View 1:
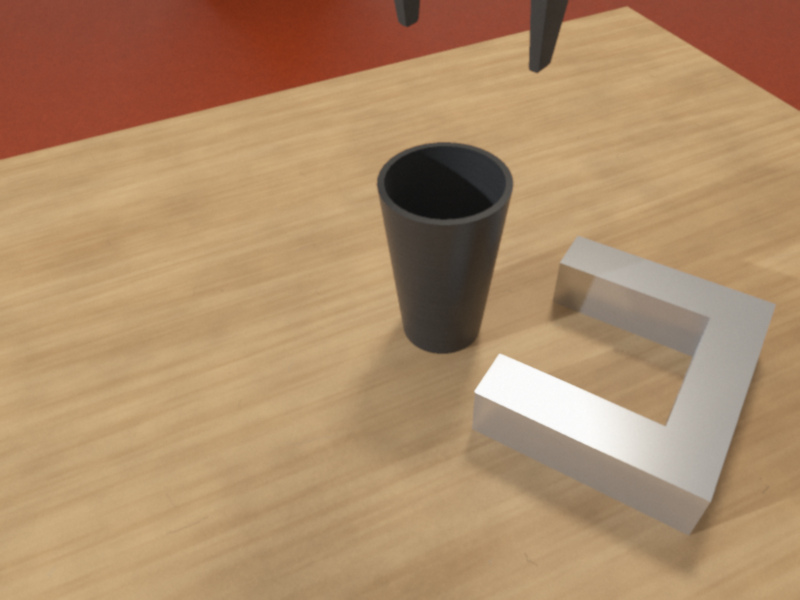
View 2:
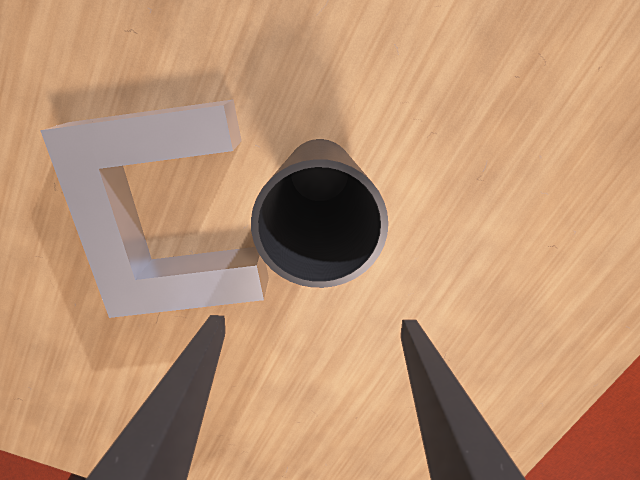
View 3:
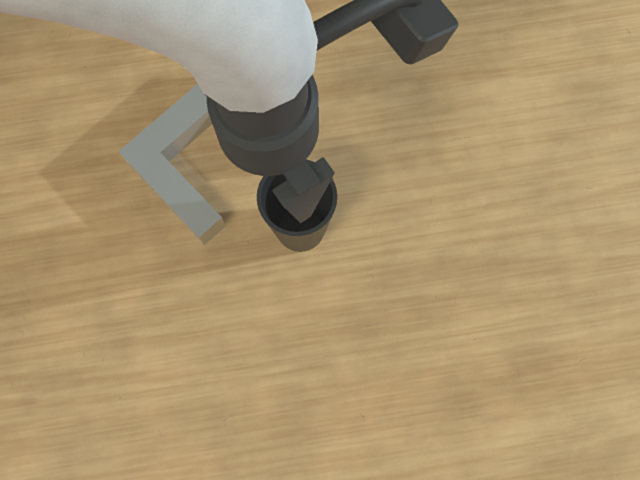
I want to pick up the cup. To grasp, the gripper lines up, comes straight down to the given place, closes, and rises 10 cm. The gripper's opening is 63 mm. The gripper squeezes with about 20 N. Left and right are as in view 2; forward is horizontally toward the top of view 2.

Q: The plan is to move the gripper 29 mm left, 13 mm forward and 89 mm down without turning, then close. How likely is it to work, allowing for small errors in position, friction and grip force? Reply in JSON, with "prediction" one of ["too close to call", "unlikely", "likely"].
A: {"prediction": "likely"}

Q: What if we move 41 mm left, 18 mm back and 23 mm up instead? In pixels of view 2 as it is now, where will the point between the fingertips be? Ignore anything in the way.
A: (185, 411)

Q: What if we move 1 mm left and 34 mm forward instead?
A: (308, 236)

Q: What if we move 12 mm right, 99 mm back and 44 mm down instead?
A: (337, 436)

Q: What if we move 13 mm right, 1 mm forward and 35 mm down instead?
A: (344, 278)
